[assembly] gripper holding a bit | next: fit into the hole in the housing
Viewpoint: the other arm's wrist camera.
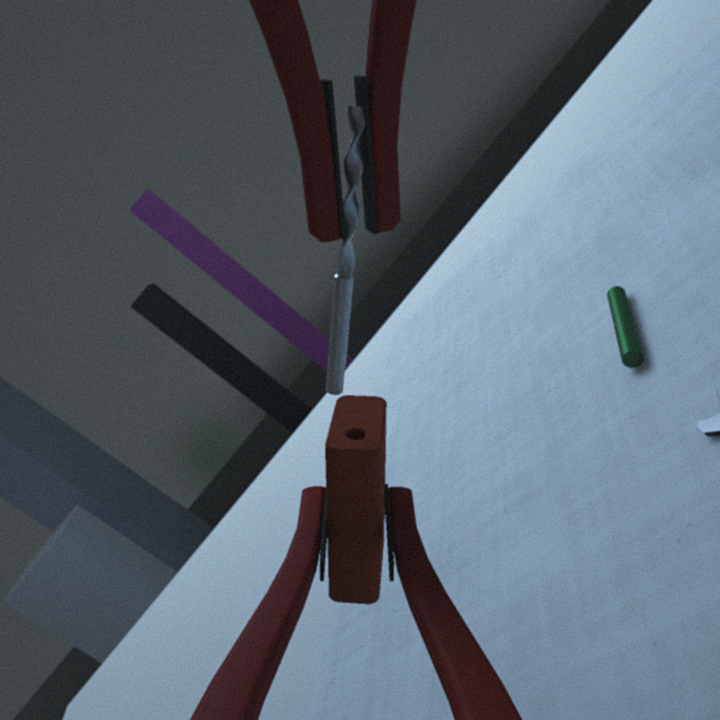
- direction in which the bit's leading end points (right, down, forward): [-0.09, 0.92, 0.37]
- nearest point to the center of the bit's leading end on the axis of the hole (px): [355, 405]
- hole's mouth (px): [356, 433]
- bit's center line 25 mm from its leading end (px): [342, 294]
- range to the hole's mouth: 16.2 cm
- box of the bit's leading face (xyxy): [327, 389, 341, 395]
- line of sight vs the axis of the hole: 59°
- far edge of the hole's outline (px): [355, 428]
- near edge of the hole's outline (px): [356, 438]
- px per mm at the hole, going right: 4.2
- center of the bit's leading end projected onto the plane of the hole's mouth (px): [334, 419]
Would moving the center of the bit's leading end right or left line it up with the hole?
right
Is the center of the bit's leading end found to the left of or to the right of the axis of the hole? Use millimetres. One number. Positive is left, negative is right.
5.2
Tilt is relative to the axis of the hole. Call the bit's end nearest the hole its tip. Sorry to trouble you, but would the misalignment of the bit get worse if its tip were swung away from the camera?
No
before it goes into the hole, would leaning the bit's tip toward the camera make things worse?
yes
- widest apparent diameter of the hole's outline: 19 px
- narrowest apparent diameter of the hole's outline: 10 px
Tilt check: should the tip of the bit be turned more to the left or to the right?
right
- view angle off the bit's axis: 65°
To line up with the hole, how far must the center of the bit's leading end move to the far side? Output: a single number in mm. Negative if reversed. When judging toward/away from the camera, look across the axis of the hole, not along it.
-7.0
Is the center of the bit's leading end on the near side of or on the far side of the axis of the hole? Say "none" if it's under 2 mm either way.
far side
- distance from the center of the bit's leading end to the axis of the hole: 8.7 mm
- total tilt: 6°
